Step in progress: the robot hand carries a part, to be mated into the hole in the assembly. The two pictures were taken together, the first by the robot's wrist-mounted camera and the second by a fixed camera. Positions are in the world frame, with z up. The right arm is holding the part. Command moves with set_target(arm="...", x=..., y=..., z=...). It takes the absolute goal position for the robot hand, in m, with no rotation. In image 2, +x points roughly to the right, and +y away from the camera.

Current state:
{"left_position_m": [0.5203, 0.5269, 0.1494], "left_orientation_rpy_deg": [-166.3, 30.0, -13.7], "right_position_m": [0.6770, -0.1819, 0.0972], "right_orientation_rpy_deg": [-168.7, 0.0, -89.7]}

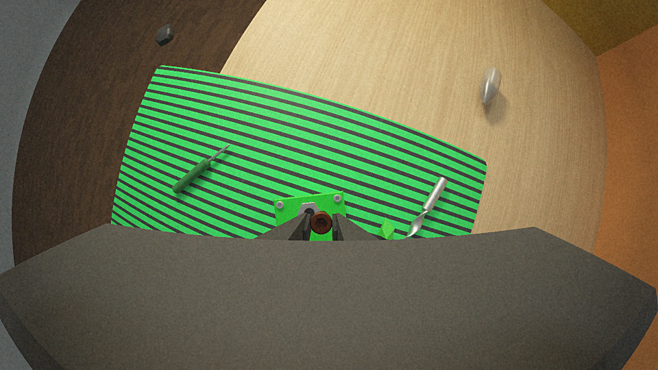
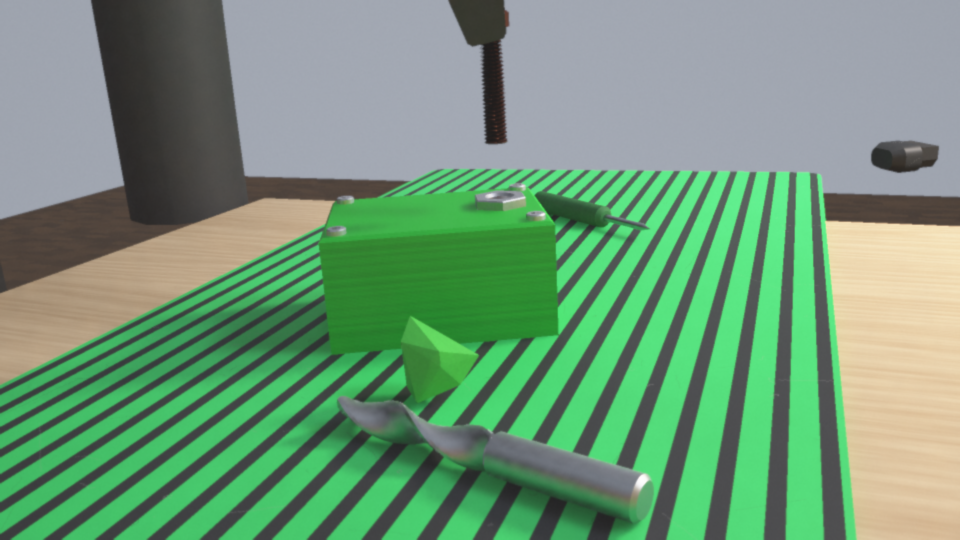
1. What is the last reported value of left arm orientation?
[-166.3, 30.0, -13.7]
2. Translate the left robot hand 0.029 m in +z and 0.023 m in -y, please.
set_target(arm="left", x=0.5203, y=0.5039, z=0.1784)
